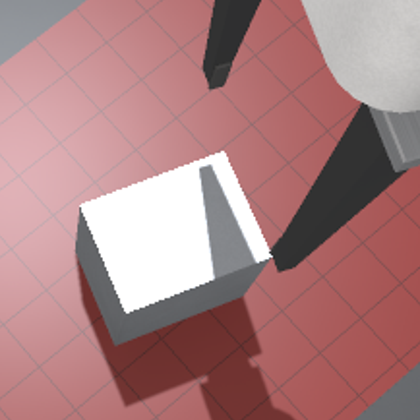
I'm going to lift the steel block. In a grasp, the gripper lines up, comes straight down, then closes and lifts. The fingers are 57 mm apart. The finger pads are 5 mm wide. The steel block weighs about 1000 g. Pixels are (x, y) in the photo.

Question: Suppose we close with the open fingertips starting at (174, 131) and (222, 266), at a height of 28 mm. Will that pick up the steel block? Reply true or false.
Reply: false
